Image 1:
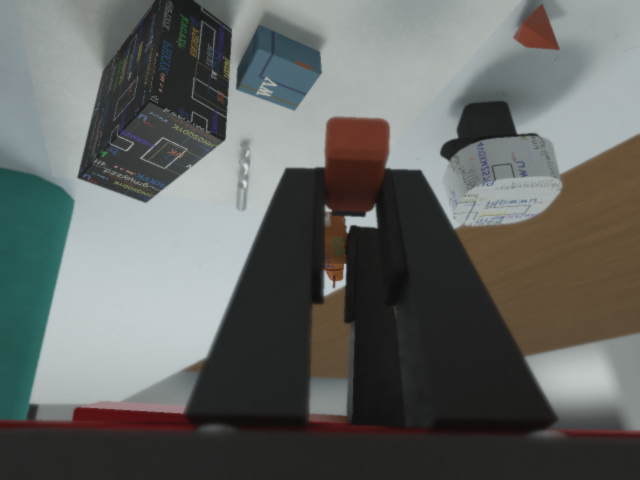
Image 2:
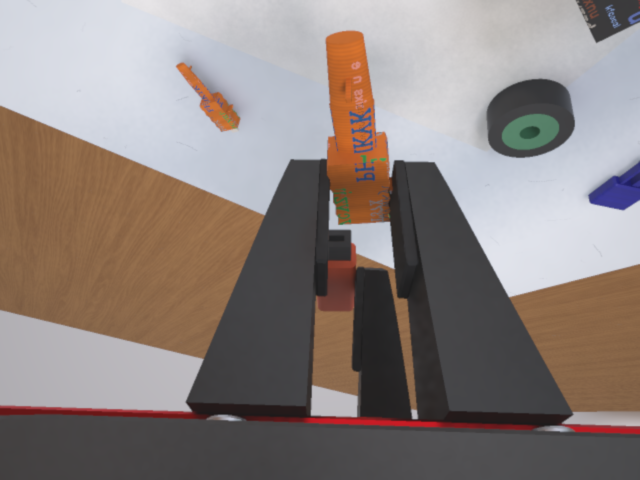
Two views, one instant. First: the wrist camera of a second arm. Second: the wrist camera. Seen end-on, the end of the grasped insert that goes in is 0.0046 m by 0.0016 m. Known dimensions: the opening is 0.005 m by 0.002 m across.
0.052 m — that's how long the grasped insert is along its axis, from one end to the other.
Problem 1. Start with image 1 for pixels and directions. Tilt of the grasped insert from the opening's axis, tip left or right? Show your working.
Tip at (320, 214)
50 mm back along its center line: (335, 276)
If it were straight, that would be at (322, 260)
The difference has a component of 14.0 px right
At about 2.6 px/mm, that's 14.0 / 2.6 = 5.4 mm
Its tail end leans asin(5.4 / 50) = 6° that way, so its tip points left
Final answer: left
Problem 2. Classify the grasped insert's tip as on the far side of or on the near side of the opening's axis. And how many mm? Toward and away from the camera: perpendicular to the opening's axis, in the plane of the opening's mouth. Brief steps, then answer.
Image 1: tip at (320, 214), opening at (348, 206)
Image 2: tip at (364, 220), opening at (334, 238)
Let g be the gap along the axis, d the offset away from image 1's camera, and s the offset to the right in image 1
s ≈ -7.6 mm
In image 1 it looks 3.3 mm out along the axis: 0.37 g - 0.92 d - 0.08 s = 3.3
In image 2 it looks 4.2 mm out along the axis: 0.6 g + 0.8 d + 0.03 s = 4.2
Solving: g = 7.3 mm, d = 0.0 mm
Final answer: 0.0 mm
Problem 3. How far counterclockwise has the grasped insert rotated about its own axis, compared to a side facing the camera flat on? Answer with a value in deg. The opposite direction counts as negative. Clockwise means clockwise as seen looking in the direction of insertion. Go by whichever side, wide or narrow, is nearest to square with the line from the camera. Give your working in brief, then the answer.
Across its tip, its midline runs from (312, 214) to (328, 214)
Square to the camera, that would run from (312, 217) to (328, 212)
So it's rolled about 16° counterclockwise
Final answer: 16
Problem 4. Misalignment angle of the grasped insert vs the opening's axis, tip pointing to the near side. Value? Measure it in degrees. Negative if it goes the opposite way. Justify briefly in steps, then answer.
Tip at (320, 214)
50 mm back along its center line: (335, 276)
If it were straight, that would be at (322, 260)
The difference has a component of 16.1 px to the near side
At about 2.53 px/mm, that's 16.1 / 2.53 = 6.4 mm
Its tail end leans asin(6.4 / 50) = 7° that way, so its tip points to the far side
Final answer: -7
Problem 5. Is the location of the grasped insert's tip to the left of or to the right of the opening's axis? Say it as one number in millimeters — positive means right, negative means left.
-7.6
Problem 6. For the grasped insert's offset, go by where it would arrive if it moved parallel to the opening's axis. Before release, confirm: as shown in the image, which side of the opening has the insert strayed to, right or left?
Left
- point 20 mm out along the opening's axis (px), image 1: (345, 230)
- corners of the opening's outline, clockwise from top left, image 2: (325, 235), (344, 235), (344, 241), (325, 240)
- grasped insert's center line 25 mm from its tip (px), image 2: (357, 155)
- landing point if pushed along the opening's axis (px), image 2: (363, 238)
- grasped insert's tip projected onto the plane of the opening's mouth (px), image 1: (319, 205)
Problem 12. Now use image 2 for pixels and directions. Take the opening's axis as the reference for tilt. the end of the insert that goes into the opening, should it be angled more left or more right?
left
